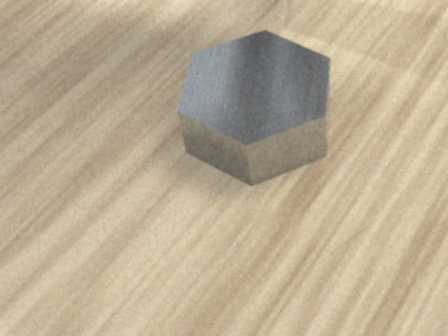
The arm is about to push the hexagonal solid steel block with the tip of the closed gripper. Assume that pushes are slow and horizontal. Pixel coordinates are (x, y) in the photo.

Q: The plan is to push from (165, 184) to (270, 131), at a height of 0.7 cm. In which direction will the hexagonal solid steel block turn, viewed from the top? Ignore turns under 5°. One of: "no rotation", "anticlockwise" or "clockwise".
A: anticlockwise

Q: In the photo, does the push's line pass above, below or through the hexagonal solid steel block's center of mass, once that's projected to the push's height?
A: Below it
